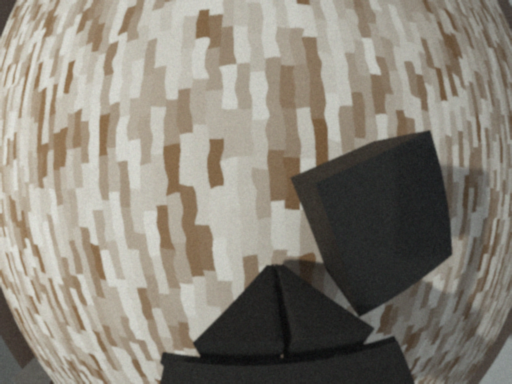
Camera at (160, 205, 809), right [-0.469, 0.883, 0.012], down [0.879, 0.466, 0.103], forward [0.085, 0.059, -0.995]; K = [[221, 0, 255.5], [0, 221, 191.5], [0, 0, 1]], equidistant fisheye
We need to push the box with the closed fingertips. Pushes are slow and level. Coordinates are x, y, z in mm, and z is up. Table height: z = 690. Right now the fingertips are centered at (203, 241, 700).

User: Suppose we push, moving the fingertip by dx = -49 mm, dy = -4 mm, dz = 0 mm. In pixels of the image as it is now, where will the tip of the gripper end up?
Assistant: (313, 188)

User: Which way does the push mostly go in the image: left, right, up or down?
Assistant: up

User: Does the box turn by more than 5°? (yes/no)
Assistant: yes
